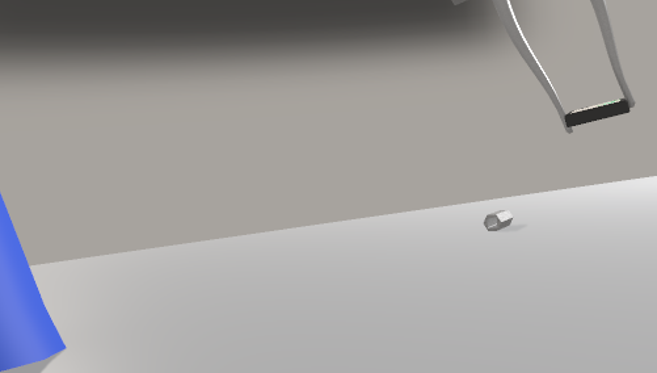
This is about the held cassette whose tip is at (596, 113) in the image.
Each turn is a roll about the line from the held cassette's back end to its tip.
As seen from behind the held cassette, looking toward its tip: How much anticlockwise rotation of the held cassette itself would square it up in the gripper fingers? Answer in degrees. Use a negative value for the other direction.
-9
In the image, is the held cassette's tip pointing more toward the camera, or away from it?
toward
